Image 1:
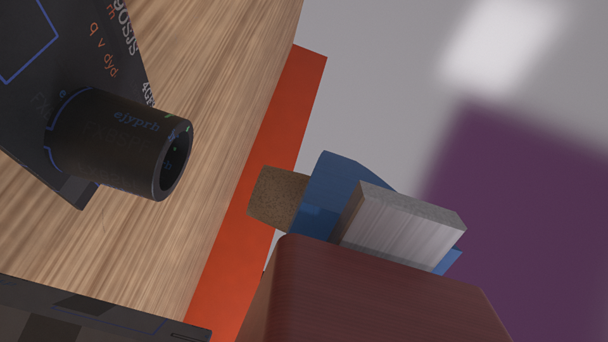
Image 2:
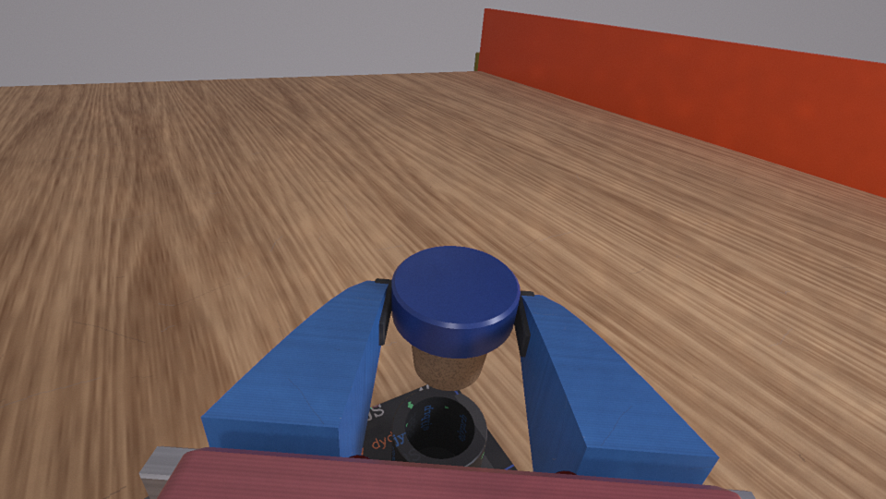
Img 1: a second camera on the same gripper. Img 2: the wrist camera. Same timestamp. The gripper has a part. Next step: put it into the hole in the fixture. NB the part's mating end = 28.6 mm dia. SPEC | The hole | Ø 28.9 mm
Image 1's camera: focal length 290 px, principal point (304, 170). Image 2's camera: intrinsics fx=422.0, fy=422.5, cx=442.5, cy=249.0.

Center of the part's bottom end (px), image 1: (255, 189)
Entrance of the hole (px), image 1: (175, 161)
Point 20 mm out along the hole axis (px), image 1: (218, 175)
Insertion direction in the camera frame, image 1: [-0.94, -0.32, -0.10]
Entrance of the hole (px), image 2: (439, 425)
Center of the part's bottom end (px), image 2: (447, 362)
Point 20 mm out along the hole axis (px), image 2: (443, 393)
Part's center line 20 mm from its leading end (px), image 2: (452, 322)
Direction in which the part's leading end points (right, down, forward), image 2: [-0.06, 0.82, 0.57]
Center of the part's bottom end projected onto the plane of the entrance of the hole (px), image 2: (440, 428)
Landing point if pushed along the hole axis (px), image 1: (174, 162)
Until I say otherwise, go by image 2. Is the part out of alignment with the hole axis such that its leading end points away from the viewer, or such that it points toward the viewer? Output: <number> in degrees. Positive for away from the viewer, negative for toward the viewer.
+3
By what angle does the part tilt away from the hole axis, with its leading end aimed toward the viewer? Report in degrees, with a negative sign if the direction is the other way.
-3
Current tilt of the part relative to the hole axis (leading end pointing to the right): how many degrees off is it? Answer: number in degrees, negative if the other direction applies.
0
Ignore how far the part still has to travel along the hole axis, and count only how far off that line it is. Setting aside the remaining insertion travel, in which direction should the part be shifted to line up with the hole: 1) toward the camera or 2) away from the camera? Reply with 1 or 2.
2
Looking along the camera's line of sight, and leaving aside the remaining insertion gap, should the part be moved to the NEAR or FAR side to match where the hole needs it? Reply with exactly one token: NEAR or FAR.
FAR
